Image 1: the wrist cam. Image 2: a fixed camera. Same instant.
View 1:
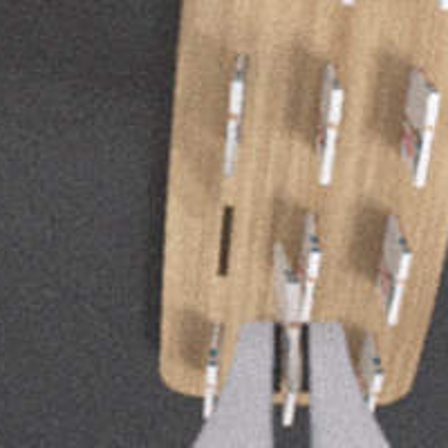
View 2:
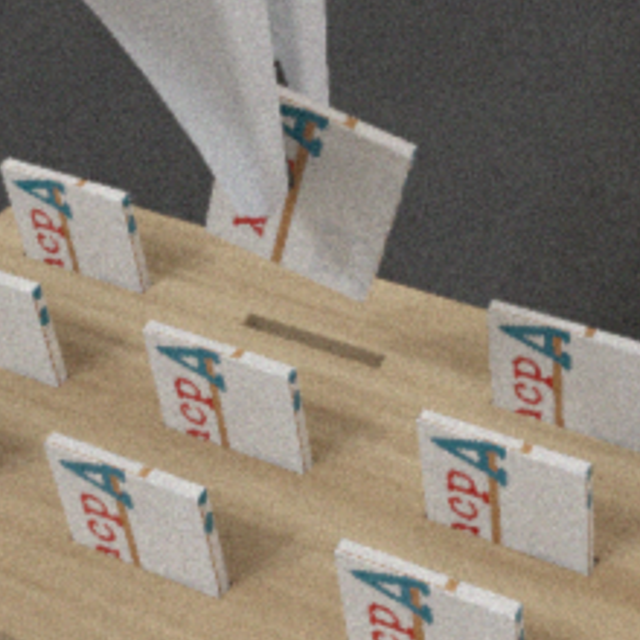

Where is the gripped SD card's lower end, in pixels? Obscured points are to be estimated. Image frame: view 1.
(279, 290)

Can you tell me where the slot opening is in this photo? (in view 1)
(225, 242)

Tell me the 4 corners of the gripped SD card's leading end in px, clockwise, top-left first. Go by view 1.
(273, 242), (283, 242), (285, 335), (275, 336)

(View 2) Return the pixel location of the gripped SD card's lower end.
(287, 262)

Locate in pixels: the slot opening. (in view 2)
(312, 338)

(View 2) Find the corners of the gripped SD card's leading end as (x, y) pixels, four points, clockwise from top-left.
(212, 220), (369, 292), (363, 304), (204, 231)

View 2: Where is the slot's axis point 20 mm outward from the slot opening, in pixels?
(297, 243)

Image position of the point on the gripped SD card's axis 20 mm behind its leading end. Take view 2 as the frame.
(310, 172)

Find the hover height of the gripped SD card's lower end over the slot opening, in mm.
31.1 mm

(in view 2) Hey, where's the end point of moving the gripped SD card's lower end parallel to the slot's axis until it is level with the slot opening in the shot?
(312, 416)

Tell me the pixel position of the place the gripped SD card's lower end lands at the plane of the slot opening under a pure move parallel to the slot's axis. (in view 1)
(279, 224)

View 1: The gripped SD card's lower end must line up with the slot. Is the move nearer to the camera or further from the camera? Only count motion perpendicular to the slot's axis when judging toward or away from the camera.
further

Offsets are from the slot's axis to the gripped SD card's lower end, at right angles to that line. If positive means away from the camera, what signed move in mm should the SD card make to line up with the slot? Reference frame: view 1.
+7.8 mm

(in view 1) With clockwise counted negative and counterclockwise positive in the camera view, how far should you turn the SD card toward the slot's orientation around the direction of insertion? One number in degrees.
-6°

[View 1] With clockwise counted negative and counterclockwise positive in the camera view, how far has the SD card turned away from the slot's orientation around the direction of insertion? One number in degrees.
+6°

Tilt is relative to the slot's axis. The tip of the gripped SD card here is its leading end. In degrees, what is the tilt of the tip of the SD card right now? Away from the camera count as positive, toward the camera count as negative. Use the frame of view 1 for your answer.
+20°
